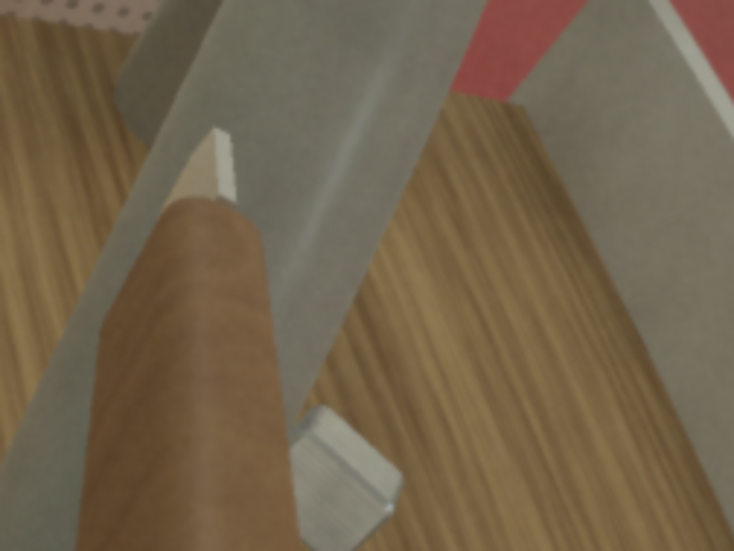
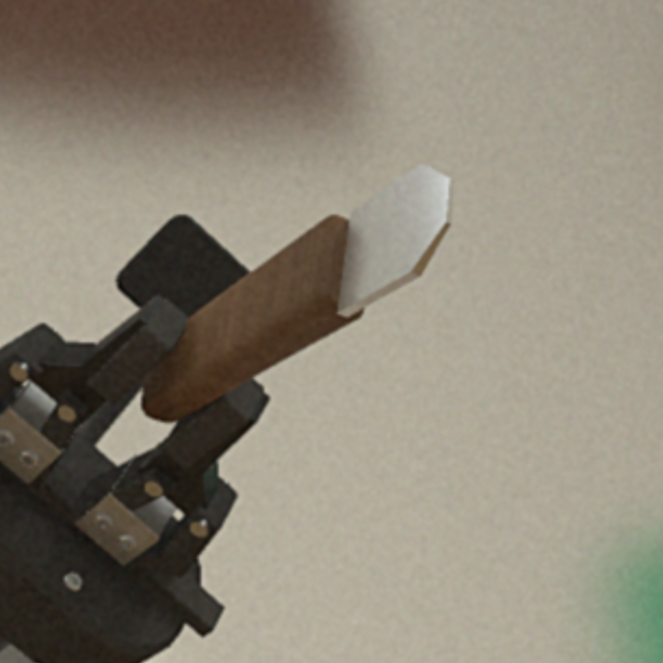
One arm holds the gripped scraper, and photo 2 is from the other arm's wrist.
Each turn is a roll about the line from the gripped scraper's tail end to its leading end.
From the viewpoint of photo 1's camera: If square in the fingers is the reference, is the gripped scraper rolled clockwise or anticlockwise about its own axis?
clockwise
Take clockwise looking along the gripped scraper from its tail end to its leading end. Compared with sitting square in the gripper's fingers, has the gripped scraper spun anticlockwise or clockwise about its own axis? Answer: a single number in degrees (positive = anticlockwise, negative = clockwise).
-26
